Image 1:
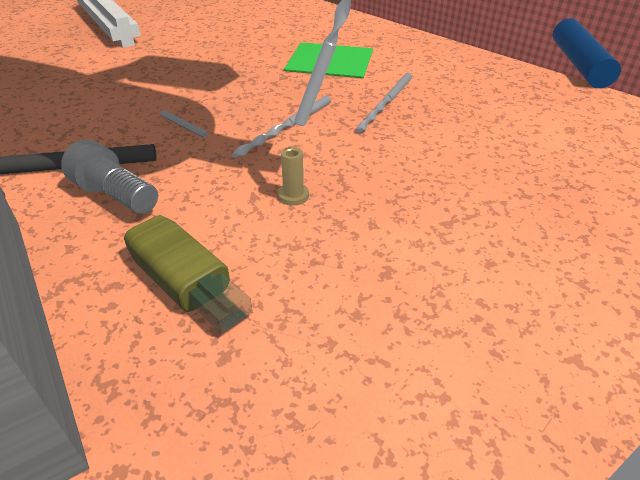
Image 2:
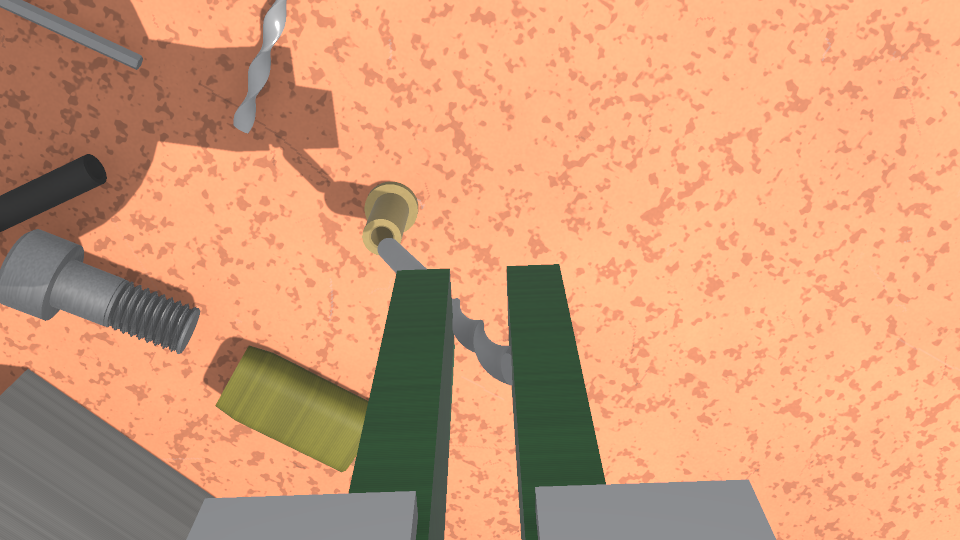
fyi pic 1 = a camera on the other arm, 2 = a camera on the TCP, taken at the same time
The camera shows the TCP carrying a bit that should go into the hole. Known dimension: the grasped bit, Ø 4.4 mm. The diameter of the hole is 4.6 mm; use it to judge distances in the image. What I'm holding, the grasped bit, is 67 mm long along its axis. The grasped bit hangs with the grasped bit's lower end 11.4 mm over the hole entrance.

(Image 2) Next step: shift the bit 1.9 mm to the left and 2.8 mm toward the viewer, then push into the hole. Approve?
Not yet. That move goes the wrong way. Tilt the bit's tail end 15° to the left and 14° away from the viewer, pivoting on its leading end. Shift the bit 1.9 mm to the left and 2.8 mm away from the viewer. Then guide it straight in.
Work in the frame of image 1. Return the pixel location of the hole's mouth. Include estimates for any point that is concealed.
(291, 152)
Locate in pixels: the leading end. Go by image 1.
(299, 123)
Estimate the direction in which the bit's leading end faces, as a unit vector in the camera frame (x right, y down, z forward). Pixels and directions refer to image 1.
[-0.35, 0.73, 0.59]
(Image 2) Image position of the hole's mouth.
(381, 237)
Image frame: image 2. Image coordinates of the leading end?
(388, 248)
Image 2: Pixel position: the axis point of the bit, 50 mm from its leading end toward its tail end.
(465, 325)
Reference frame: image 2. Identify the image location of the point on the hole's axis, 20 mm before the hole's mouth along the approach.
(368, 275)
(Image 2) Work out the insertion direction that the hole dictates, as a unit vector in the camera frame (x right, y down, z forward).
[0.01, -0.39, 0.92]
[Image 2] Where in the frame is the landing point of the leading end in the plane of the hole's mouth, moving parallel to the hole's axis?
(394, 228)
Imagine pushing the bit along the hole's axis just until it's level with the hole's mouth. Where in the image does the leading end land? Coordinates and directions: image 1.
(300, 150)
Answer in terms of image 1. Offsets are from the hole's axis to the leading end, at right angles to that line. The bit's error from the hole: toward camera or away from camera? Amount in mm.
Away from camera, 1.1 mm.
